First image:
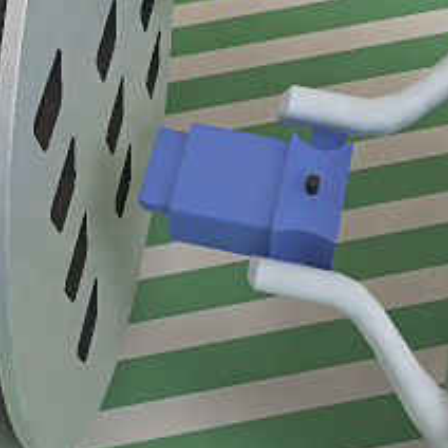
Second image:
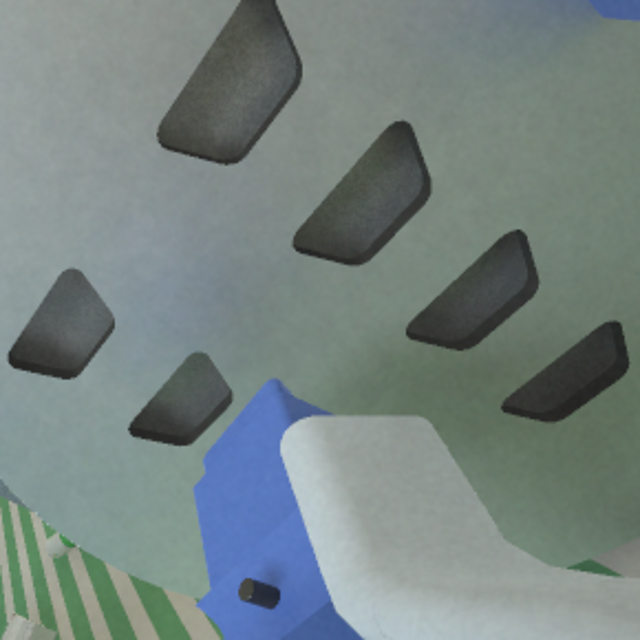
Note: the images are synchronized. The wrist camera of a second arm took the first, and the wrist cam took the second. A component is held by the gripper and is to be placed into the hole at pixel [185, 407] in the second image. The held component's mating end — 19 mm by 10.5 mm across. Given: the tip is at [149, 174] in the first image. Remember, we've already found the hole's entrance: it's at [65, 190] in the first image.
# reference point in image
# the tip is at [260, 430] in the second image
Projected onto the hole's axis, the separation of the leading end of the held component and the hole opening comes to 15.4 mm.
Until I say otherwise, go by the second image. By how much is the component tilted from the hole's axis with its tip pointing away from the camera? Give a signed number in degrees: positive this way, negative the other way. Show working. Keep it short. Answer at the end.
If it were straight, the component would be seen about 37° from end-on
It's seen about 42° from end-on
Its back end leans 42 - 37 = 5° further from the camera, so its tip points nearer to the camera
=> -5
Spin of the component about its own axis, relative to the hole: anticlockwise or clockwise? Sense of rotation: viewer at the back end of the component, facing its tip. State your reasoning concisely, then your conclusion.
Across its tip, its midline runs from [227, 467] to [297, 389]
Matched to the hole, that would run from [222, 464] to [302, 392]
So it's rolled about 7° anticlockwise
=> Anticlockwise
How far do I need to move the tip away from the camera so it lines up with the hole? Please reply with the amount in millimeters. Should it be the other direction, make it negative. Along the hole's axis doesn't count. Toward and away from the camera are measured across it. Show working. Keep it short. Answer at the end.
The second image: tip at [260, 430], hole at [185, 407]
The first image: tip at [149, 174], hole at [65, 190]
Let g be the gap along the axis, d the offset away from the second image's camera, and s the offset to the right in the second image
s ≈ 11.1 mm
In the second image it looks 5.8 mm out along the axis: 0.55 g + 0.83 d - 0.07 s = 5.8
In the first image it looks 17.3 mm out along the axis: 0.97 g + 0.06 d + 0.22 s = 17.3
Solving: g = 15.5 mm, d = -2.3 mm
=> 2.3
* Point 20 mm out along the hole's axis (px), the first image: [160, 201]
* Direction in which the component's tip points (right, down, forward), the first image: [-0.96, -0.18, 0.19]
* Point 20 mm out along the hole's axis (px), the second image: [198, 476]
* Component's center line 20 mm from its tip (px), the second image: [290, 524]
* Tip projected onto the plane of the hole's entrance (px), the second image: [243, 380]
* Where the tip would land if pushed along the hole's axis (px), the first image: [78, 167]
